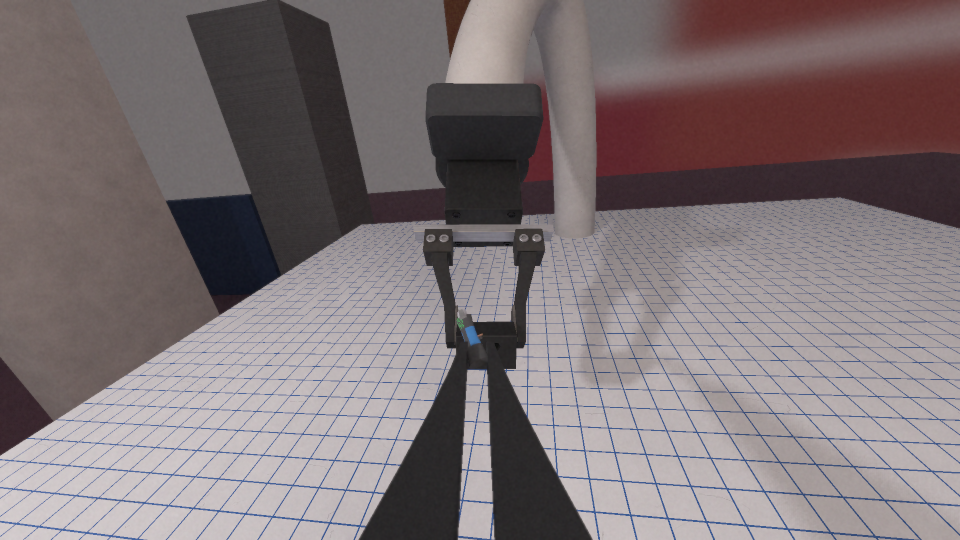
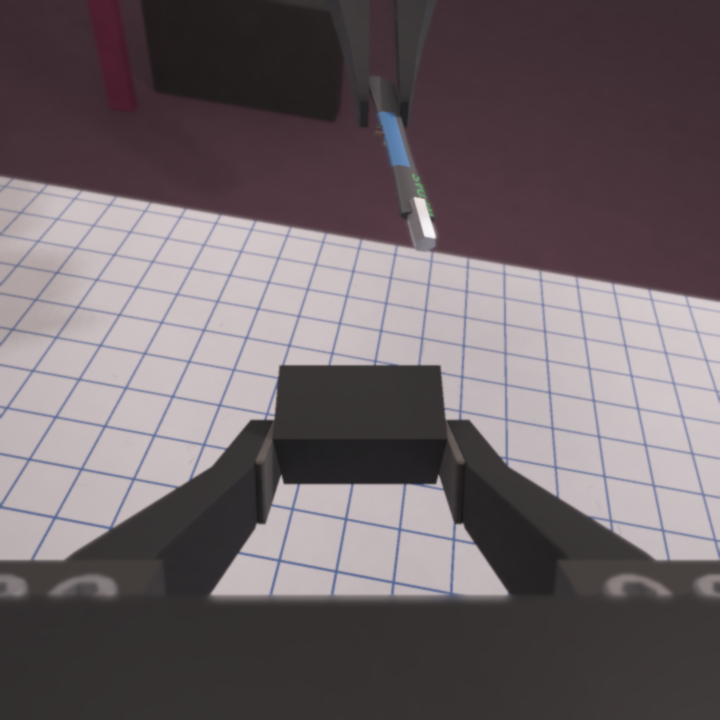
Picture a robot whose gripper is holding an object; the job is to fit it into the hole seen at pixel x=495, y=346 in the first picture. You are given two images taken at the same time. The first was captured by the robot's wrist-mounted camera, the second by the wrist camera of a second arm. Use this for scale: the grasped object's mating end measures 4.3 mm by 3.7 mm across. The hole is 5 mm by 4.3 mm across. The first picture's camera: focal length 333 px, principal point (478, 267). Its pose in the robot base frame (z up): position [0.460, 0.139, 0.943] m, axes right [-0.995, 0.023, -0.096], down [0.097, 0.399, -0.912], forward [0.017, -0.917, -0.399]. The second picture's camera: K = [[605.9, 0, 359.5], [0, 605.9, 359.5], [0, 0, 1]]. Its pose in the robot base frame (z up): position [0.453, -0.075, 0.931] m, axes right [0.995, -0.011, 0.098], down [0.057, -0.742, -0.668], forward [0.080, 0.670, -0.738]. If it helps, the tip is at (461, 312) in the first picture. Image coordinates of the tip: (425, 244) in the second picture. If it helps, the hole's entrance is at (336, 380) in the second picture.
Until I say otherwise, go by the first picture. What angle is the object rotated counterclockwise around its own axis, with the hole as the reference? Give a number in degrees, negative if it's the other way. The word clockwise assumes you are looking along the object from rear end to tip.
22

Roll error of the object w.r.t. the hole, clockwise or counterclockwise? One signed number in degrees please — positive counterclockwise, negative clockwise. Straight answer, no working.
22

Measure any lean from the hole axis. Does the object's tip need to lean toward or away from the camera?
It needs to lean toward the camera.

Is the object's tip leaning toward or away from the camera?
It's leaning away from the camera.

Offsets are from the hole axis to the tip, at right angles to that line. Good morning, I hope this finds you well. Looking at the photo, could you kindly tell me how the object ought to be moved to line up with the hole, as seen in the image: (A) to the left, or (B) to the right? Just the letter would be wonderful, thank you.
B

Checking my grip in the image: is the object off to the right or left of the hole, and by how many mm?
Left, 15.4 mm

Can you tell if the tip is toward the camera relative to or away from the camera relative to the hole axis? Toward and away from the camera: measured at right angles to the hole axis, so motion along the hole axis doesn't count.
Toward

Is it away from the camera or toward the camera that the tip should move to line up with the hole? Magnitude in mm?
24.7 mm away

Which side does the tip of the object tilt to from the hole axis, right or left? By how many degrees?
9° left
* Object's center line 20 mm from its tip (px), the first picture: (468, 330)
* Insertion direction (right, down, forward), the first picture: [-0.01, -0.29, 0.96]
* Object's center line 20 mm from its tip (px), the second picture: (403, 166)
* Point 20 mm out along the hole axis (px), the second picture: (338, 303)
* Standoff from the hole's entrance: 12.7 mm
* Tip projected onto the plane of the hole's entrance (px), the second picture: (430, 299)
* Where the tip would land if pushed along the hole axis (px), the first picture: (462, 301)

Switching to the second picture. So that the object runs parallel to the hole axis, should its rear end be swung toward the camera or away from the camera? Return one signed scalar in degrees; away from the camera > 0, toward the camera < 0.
5
